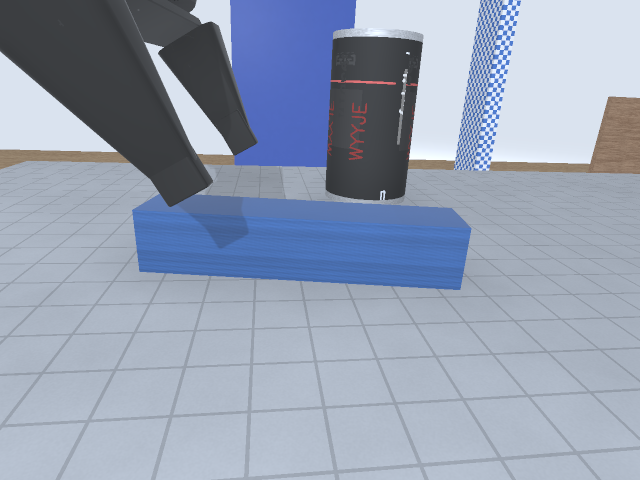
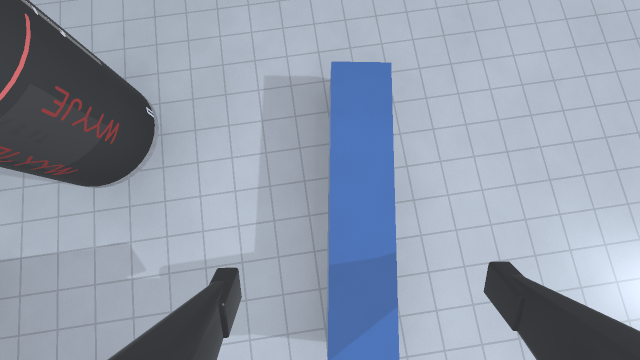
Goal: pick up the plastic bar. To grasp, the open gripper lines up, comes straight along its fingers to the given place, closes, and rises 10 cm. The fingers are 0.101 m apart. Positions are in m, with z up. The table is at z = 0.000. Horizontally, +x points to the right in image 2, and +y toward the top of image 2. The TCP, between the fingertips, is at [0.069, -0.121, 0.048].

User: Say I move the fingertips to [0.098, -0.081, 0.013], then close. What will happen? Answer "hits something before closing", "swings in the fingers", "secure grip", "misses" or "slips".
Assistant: secure grip

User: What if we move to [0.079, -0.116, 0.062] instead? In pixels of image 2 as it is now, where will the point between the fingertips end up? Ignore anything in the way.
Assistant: [396, 272]

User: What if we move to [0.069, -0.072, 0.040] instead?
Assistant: [358, 169]

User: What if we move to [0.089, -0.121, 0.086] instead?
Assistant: [450, 295]

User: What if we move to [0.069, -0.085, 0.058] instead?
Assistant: [364, 190]

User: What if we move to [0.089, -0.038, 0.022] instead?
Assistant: [390, 115]
